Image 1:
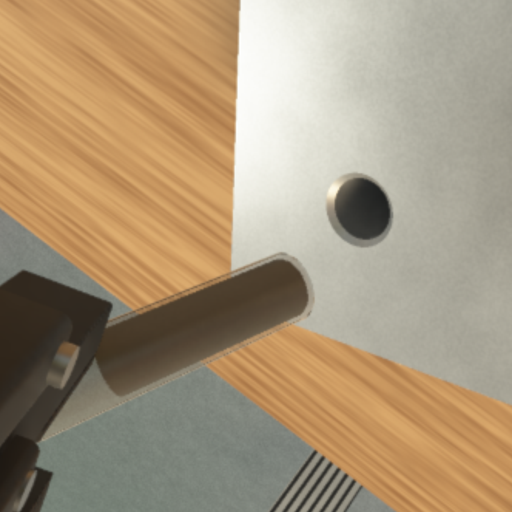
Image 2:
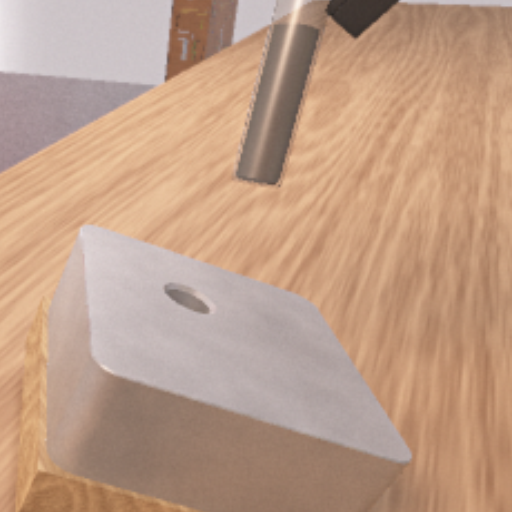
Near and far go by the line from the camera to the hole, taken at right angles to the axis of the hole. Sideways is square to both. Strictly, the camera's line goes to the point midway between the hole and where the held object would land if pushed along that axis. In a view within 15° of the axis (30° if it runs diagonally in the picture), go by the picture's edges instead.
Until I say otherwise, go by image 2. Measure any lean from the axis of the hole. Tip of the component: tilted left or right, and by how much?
Right by 14°

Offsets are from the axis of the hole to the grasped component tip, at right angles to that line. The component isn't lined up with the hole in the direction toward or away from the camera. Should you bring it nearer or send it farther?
Farther

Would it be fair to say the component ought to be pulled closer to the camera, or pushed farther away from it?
pushed

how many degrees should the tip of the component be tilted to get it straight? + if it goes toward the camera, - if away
-14°
